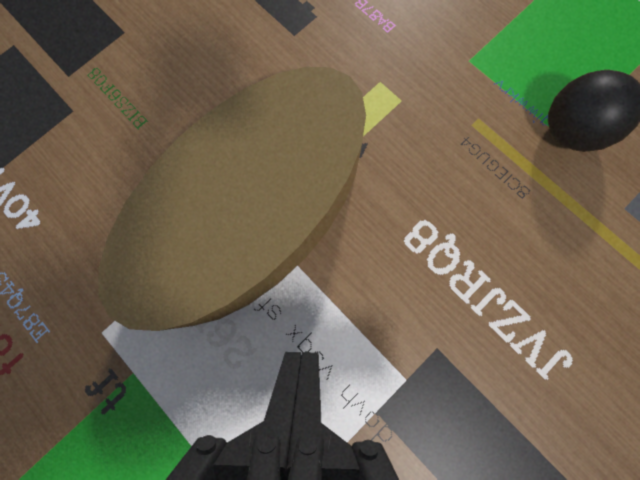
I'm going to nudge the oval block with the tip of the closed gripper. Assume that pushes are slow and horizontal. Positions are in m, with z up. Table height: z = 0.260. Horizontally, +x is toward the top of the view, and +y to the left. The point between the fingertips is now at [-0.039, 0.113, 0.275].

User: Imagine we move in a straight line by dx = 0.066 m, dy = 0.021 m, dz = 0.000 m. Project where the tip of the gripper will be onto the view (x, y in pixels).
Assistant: [252, 201]

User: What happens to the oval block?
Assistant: It slides along with almost no turn.

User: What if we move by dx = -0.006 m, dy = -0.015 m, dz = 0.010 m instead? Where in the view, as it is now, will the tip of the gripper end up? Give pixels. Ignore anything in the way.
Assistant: [343, 392]

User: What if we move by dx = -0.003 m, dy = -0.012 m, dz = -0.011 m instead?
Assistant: [332, 371]
